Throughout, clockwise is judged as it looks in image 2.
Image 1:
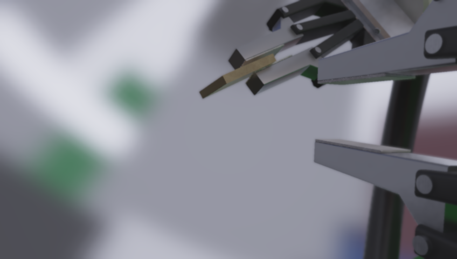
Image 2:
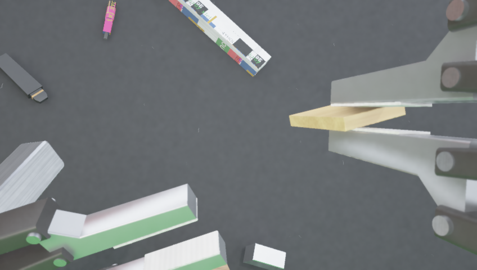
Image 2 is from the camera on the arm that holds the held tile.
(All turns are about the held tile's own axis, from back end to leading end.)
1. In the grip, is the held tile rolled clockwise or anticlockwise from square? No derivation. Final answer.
Anticlockwise
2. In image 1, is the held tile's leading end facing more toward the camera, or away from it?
Toward
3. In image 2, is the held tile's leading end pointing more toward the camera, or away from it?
Away
